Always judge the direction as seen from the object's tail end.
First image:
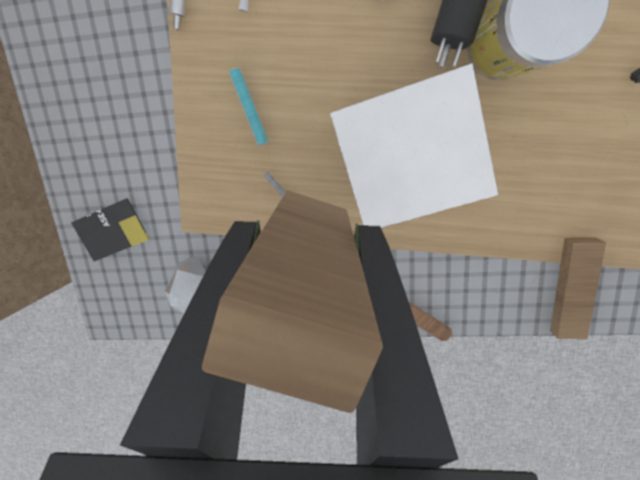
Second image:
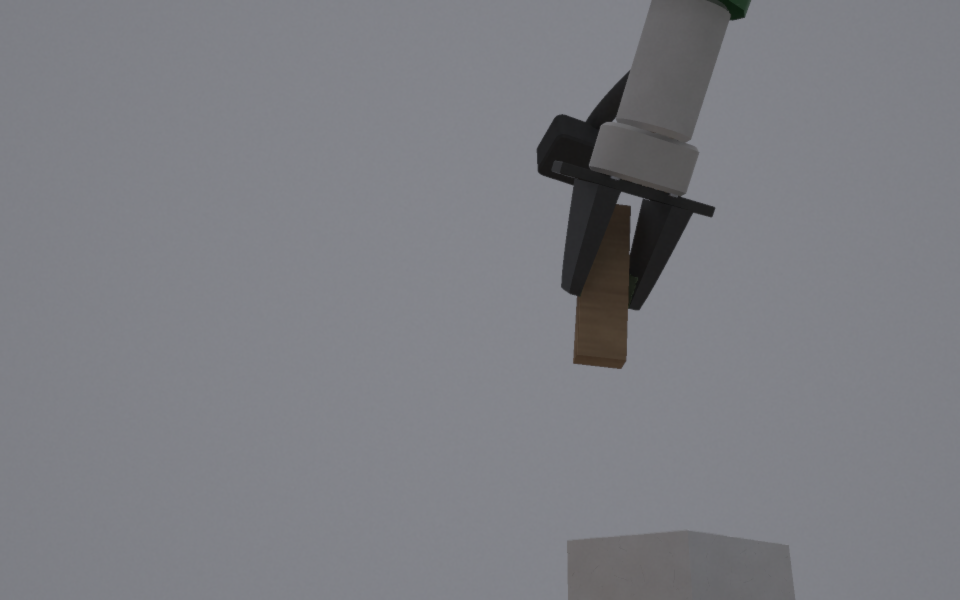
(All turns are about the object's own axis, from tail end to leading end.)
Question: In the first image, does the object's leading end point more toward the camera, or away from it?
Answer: Away

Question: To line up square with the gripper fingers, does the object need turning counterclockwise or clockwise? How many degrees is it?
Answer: 17° counterclockwise
